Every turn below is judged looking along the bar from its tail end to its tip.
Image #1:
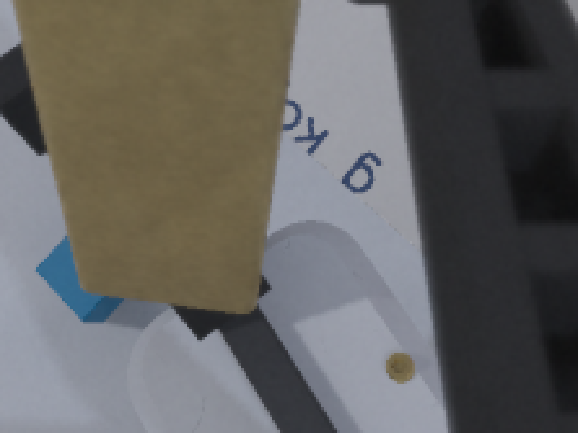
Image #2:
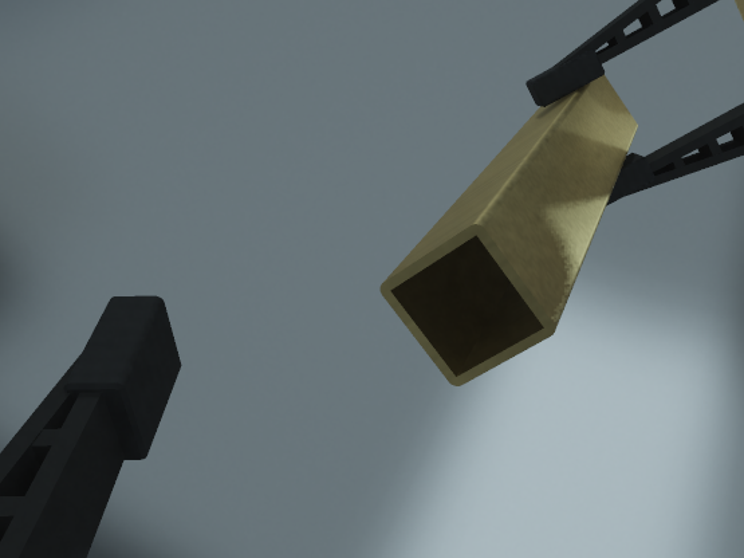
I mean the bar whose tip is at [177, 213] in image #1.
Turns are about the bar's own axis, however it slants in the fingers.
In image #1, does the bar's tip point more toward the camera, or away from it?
away
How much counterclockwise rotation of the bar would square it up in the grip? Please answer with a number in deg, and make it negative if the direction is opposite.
8
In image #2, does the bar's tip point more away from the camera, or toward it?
toward
